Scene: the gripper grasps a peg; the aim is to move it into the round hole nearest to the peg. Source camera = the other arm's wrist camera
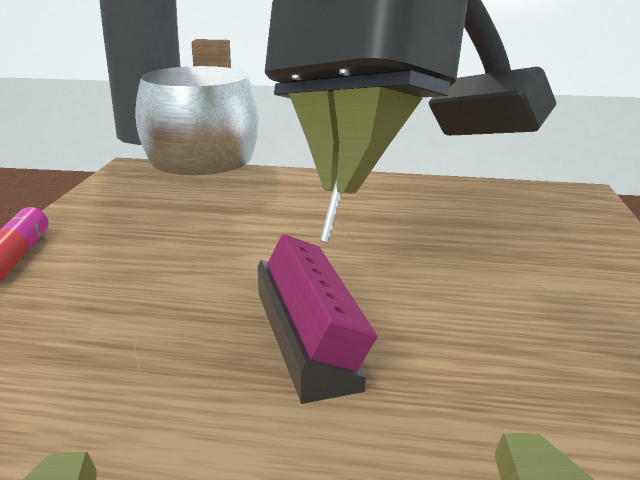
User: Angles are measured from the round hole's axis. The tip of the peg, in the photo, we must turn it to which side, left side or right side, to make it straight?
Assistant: left

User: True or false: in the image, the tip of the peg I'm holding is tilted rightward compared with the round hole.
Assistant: True

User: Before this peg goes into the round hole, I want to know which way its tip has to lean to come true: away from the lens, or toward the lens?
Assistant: Away from the lens

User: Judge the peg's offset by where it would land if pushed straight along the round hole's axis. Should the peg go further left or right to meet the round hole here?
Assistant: left
